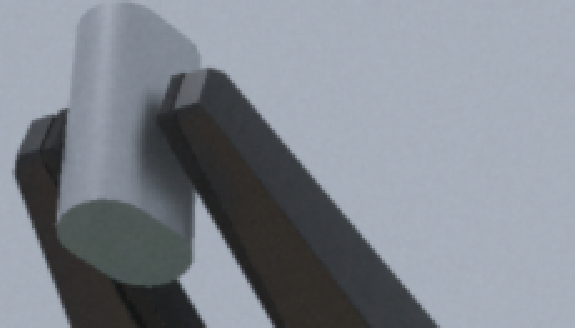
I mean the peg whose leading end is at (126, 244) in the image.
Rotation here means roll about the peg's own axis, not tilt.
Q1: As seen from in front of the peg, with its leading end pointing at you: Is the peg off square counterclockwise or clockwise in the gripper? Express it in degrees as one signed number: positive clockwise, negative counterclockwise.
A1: -16
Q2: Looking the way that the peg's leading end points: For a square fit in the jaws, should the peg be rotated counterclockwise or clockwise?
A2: counterclockwise
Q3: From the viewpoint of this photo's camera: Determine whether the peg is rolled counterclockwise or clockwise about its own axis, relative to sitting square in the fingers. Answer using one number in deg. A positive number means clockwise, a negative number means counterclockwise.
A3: -16
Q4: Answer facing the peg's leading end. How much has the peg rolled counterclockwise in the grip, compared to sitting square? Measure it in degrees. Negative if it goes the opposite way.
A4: +16
